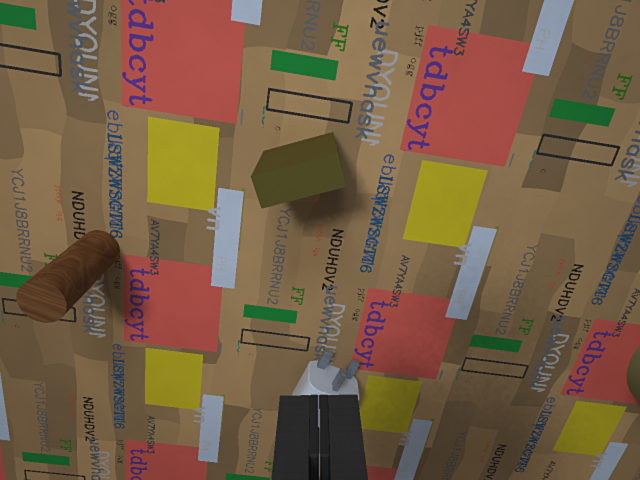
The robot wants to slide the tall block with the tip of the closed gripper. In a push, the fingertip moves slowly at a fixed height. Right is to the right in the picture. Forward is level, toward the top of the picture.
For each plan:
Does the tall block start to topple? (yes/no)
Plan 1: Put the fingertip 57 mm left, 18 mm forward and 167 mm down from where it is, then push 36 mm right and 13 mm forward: no
